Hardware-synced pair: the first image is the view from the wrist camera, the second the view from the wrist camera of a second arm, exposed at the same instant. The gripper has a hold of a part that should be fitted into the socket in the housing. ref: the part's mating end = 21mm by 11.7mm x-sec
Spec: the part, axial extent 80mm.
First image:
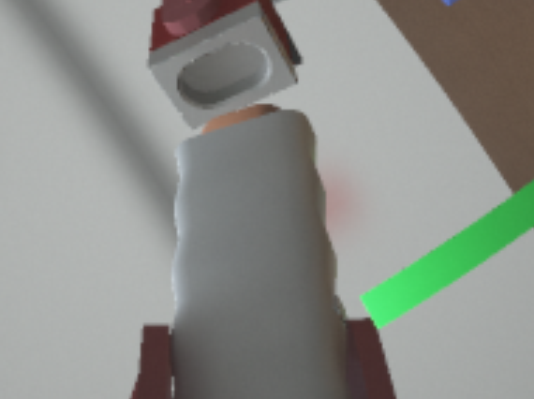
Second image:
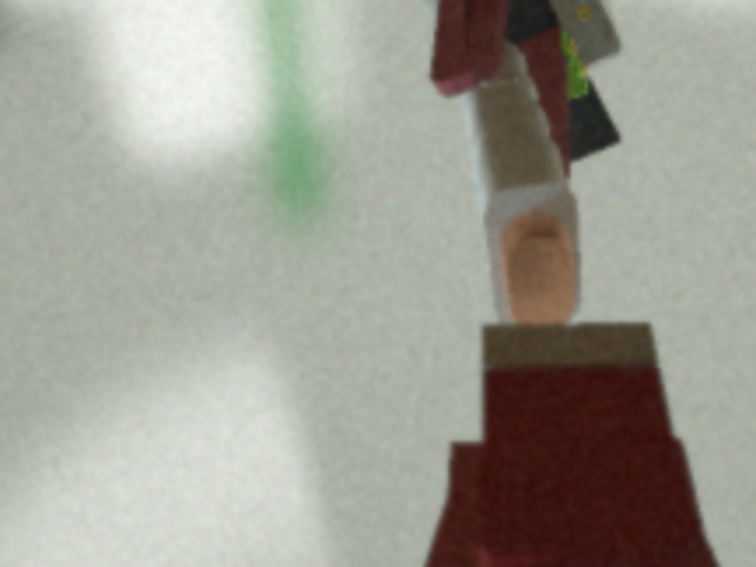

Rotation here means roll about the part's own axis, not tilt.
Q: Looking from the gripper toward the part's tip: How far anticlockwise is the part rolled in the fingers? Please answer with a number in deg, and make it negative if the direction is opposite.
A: 23
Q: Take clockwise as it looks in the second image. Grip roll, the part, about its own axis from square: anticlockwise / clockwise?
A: Clockwise
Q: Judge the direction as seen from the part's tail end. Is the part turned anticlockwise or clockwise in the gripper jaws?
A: Anticlockwise
